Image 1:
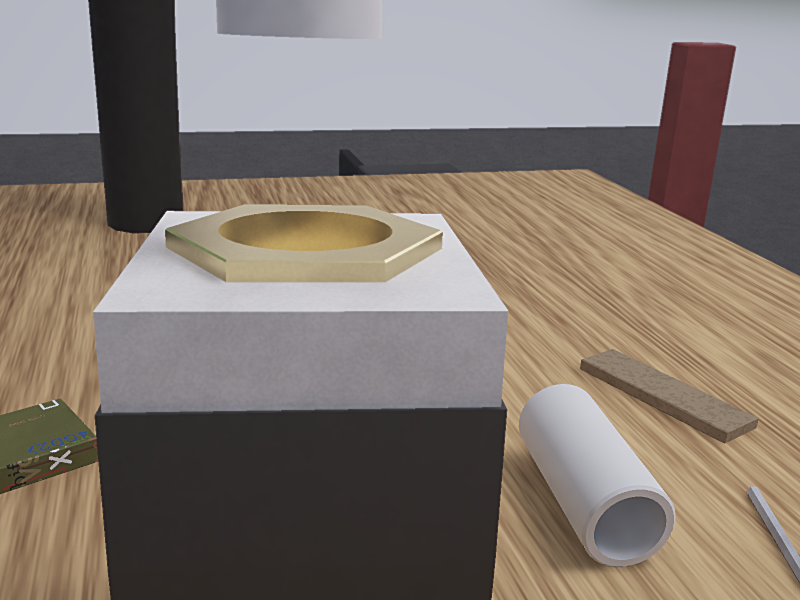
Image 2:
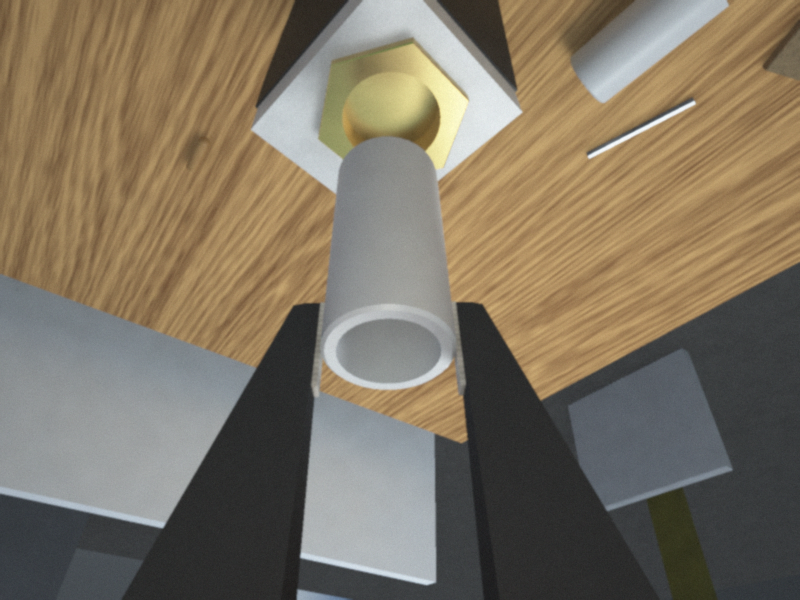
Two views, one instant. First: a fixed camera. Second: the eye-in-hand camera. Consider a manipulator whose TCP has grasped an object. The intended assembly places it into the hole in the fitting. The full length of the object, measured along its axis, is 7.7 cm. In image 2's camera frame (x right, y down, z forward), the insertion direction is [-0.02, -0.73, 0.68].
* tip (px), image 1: (300, 36)
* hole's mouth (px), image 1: (306, 229)
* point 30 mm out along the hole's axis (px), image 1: (306, 98)
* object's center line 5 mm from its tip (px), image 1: (300, 11)
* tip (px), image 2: (387, 181)
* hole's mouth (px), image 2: (391, 120)
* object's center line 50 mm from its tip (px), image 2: (388, 279)
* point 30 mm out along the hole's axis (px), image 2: (392, 160)
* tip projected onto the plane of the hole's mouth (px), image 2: (387, 120)
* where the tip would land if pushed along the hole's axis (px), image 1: (300, 230)
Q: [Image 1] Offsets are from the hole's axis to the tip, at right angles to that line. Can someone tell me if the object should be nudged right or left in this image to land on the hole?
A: It should be nudged right.
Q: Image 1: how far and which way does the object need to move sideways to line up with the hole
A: 1.3 mm right
